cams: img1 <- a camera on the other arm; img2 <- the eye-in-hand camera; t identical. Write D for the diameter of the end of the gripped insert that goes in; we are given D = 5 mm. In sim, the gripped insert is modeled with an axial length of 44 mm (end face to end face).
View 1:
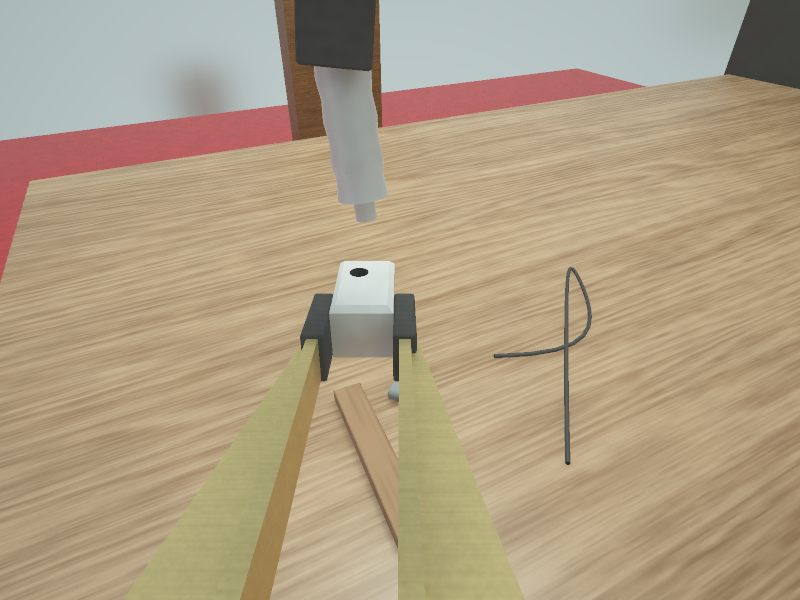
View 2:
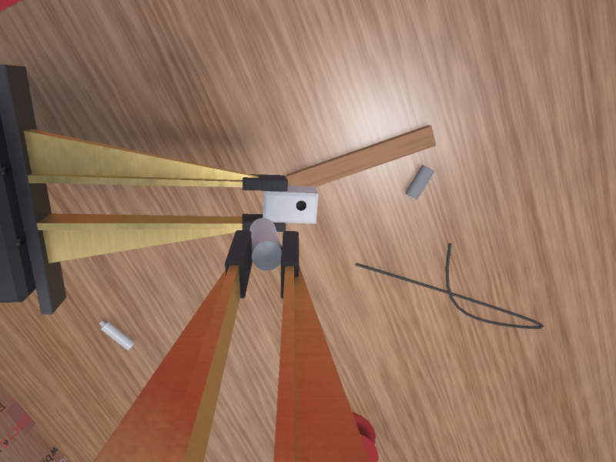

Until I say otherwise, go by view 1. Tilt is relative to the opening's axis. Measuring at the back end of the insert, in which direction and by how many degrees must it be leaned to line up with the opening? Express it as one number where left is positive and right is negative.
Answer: -7°

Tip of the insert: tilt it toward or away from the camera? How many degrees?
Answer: Away, 4°

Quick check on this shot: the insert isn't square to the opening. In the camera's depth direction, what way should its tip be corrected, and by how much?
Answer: Away from the camera, 4°

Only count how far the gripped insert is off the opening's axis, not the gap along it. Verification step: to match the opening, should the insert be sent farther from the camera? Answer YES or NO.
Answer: YES

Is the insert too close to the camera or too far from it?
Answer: Too close

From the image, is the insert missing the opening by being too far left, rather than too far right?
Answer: No

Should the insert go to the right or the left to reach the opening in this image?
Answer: The left
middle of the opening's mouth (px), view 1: (359, 272)
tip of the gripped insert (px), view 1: (366, 219)
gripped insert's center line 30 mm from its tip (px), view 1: (344, 80)
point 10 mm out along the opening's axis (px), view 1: (357, 241)
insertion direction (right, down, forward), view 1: [0.00, 0.85, 0.52]
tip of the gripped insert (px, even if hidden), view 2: (262, 228)
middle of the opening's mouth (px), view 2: (301, 205)
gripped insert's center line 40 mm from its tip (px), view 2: (266, 253)
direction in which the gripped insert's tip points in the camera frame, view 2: [-0.15, -0.23, 0.96]
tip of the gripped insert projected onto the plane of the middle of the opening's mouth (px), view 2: (263, 211)
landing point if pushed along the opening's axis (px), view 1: (370, 307)

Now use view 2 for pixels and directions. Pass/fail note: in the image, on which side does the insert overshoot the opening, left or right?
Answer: Left

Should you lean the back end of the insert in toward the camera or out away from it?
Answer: away
